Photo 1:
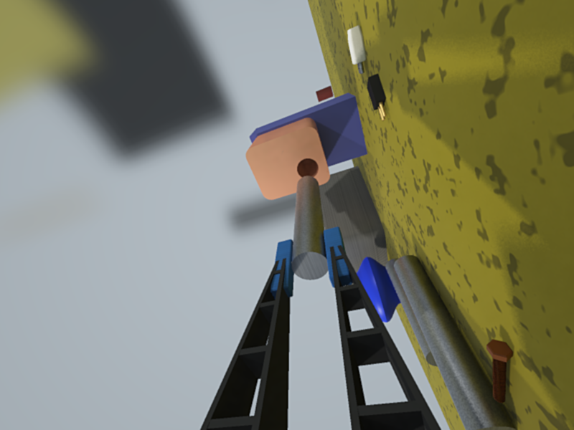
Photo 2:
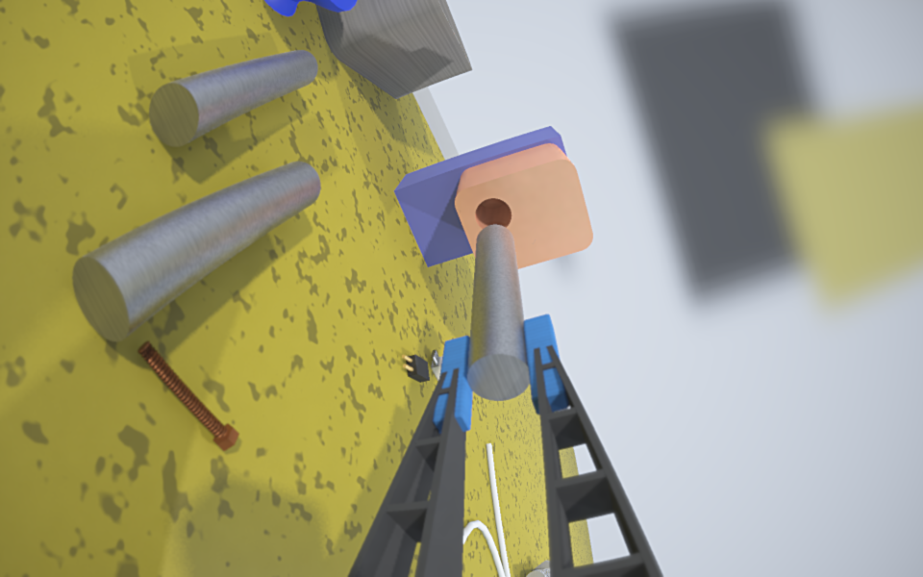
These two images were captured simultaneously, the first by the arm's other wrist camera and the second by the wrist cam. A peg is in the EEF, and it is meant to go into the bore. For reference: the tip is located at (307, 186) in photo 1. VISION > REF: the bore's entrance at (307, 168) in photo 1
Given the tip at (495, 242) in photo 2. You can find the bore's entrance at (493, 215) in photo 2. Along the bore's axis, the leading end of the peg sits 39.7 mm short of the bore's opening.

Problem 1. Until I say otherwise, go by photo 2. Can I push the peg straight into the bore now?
Yes. It's lined up and straight, so push it straight in.
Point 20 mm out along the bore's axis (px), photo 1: (308, 176)
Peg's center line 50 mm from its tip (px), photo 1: (308, 217)
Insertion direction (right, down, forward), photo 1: [0.06, -0.51, 0.86]
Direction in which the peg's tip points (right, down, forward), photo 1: [0.06, -0.51, 0.86]
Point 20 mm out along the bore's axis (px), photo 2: (493, 228)
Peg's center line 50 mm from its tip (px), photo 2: (496, 295)
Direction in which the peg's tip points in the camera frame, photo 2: [0.06, -0.51, 0.86]
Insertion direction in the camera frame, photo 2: [0.06, -0.51, 0.86]
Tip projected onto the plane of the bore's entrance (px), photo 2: (494, 214)
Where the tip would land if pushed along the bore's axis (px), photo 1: (307, 169)
